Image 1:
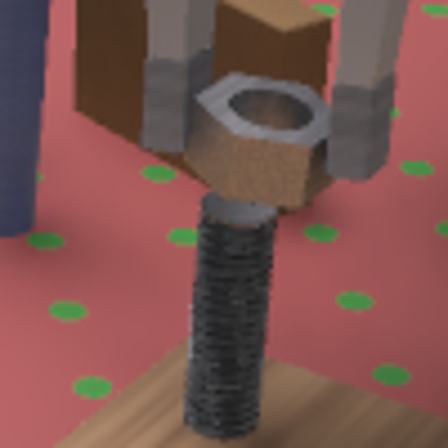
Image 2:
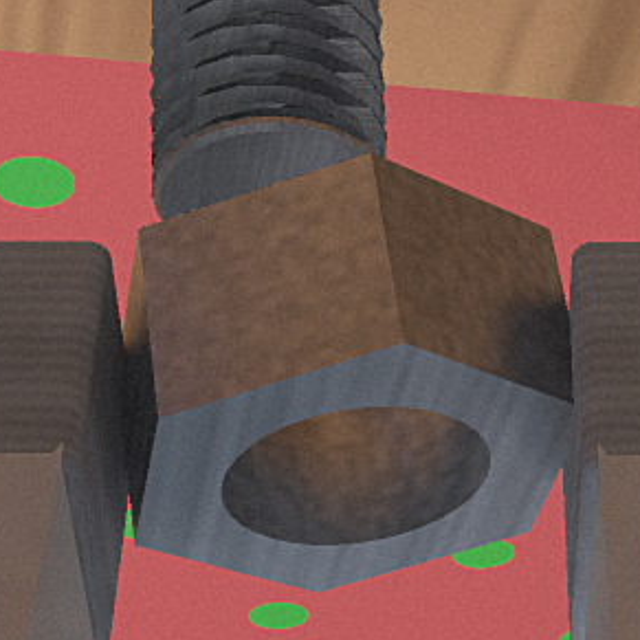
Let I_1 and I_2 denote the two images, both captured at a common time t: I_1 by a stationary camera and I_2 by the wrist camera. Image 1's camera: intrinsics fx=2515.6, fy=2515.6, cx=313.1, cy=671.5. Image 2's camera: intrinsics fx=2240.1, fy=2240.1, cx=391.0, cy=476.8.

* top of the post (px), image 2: (270, 201)
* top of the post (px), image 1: (239, 204)
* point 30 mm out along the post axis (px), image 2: (280, 614)

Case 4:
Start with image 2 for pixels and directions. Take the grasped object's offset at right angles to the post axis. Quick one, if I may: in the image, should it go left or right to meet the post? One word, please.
left

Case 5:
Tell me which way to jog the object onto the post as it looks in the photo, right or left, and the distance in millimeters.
Left, 3.5 millimeters
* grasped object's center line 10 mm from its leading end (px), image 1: (268, 126)
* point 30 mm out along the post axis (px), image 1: (251, 59)
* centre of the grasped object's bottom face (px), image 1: (259, 172)

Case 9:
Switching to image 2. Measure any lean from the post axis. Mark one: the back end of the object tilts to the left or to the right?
right
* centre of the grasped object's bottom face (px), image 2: (328, 295)
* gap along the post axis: 7.5 mm
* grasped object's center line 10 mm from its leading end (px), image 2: (348, 428)
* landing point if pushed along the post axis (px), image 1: (256, 207)
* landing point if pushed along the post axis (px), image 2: (324, 199)

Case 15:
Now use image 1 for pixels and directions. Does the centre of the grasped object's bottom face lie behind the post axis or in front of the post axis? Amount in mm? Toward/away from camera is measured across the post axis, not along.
in front, 0.9 mm

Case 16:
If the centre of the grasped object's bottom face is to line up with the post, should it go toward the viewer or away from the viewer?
away
